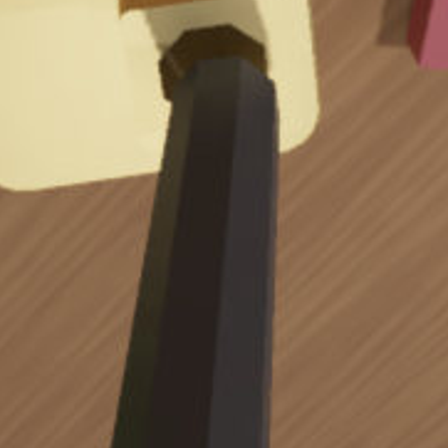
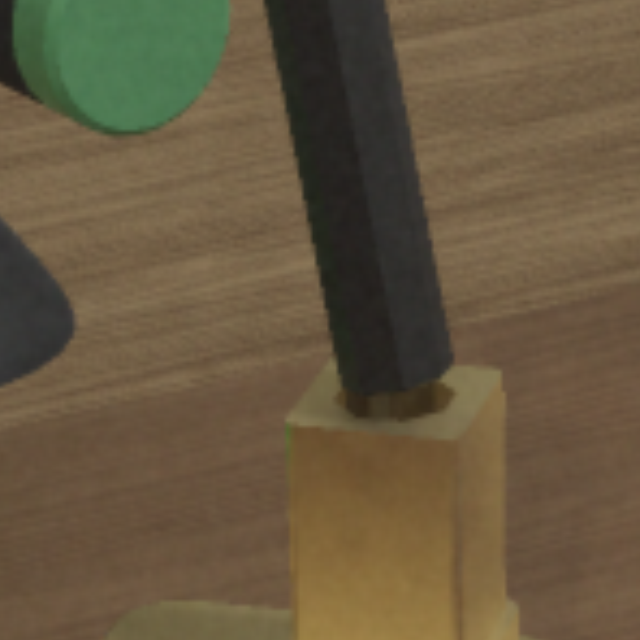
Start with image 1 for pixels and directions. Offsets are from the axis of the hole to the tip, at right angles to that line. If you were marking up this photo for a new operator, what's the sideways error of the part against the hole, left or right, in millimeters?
Right, 1.1 mm
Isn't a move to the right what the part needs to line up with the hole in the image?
No
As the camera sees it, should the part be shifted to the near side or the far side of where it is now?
the near side
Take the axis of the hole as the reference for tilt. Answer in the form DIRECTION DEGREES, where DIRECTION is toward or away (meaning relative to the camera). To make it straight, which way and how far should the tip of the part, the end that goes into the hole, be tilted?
toward 4
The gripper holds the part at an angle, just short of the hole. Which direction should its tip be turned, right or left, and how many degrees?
Left, 11 degrees
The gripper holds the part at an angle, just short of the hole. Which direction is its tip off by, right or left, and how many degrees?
Right, 11 degrees
